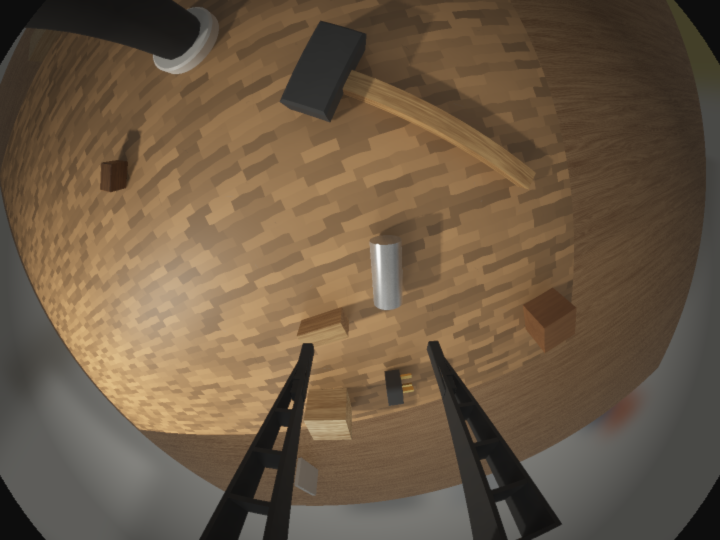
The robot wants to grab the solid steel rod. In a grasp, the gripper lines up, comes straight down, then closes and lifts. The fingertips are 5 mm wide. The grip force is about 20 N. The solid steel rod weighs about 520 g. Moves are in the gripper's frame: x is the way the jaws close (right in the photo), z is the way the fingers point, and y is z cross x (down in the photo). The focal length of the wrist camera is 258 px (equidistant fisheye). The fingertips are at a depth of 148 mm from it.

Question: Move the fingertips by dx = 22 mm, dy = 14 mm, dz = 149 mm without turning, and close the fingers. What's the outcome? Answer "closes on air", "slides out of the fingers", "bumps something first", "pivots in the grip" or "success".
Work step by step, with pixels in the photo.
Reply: Open fingertips: (353, 268) and (413, 267)
Their height above the table: 8 mm
Way in: clear.
The fingers overlap it by 26 mm from their tips.
Width at the pads: 33 mm
Once gripped, the pads press on it head-on.
Weight: about 520 g
Center of mass: (387, 272), 2 mm horizontally from the middle of where it's gripped
The pads can hold that.
Answer: success

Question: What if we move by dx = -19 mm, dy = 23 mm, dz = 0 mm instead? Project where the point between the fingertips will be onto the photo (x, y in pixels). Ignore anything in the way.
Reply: (340, 373)

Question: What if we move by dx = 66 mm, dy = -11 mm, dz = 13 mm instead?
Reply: (470, 316)
